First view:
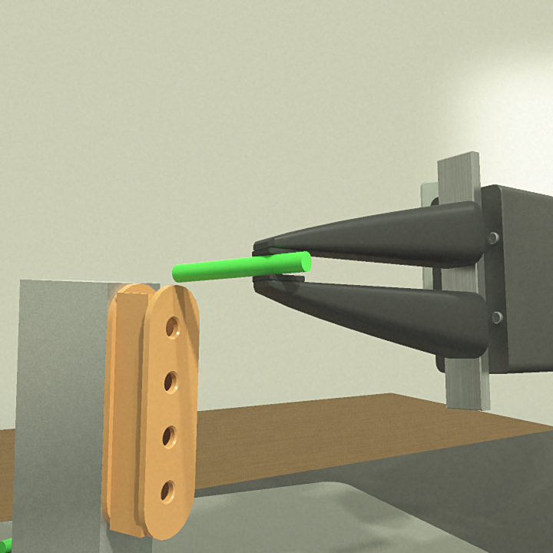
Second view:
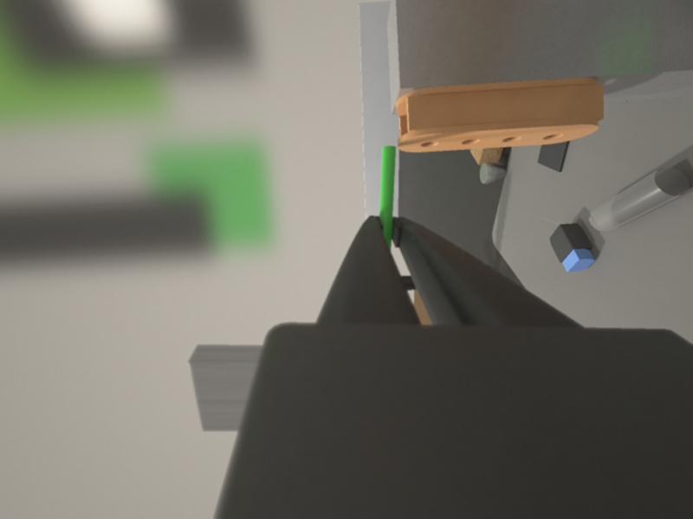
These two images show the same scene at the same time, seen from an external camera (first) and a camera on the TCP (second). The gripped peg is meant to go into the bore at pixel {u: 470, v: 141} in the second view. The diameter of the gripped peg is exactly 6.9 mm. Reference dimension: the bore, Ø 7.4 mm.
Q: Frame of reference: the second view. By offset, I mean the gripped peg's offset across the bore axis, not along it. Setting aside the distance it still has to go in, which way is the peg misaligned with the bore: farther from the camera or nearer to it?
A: Nearer

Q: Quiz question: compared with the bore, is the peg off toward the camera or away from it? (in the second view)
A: Toward it

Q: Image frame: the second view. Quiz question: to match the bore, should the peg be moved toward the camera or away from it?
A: Away from it

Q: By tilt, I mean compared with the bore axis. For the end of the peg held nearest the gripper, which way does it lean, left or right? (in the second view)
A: left

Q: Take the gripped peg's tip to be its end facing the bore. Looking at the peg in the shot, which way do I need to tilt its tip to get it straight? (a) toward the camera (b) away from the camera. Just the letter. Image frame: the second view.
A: b

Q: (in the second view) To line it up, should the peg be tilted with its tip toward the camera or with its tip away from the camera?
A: Tilt it 2° with its tip away from the camera.

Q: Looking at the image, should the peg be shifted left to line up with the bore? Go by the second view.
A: No

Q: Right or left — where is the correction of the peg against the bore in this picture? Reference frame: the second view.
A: Right
